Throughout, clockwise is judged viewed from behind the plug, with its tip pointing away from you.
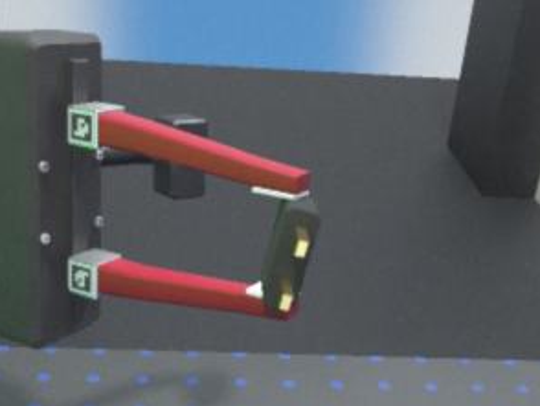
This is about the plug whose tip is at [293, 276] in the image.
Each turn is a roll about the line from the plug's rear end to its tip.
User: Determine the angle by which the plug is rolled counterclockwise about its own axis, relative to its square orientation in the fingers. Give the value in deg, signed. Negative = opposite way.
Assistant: 11
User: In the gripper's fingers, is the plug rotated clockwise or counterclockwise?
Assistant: counterclockwise
